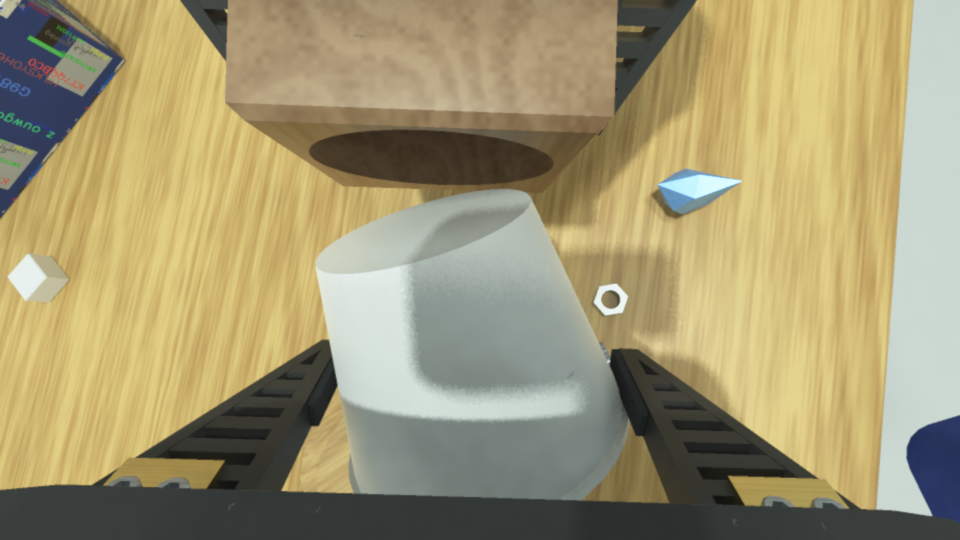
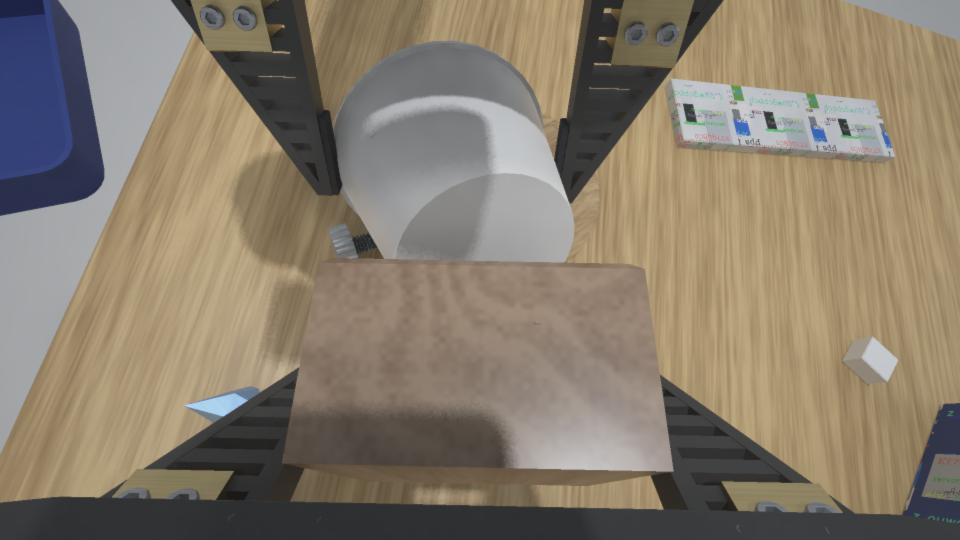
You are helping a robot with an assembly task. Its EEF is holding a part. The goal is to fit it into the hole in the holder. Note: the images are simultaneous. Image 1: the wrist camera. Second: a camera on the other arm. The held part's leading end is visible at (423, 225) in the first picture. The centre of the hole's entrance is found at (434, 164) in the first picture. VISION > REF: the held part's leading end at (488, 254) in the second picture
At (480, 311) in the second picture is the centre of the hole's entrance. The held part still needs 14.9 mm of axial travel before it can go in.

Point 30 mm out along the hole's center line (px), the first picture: (430, 291)
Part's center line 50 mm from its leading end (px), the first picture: (481, 403)
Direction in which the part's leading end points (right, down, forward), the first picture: [-0.26, -0.90, -0.35]
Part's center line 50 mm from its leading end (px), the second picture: (445, 160)
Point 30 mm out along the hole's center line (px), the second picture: (482, 214)
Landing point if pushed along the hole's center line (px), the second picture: (487, 306)
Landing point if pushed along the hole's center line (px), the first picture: (425, 159)
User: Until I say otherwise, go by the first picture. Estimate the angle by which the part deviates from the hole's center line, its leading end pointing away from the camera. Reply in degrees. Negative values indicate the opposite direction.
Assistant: -20
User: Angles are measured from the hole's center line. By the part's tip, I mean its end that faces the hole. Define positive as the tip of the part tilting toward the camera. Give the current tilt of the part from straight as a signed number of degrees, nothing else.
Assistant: 20
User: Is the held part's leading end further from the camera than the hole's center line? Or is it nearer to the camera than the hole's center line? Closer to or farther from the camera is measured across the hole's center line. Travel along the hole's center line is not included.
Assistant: Nearer
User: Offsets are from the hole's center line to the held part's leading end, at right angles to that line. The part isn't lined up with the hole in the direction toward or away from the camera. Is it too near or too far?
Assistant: Too near
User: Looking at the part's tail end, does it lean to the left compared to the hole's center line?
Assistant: No
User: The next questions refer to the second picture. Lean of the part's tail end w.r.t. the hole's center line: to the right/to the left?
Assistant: Left
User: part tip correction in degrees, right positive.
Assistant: -17
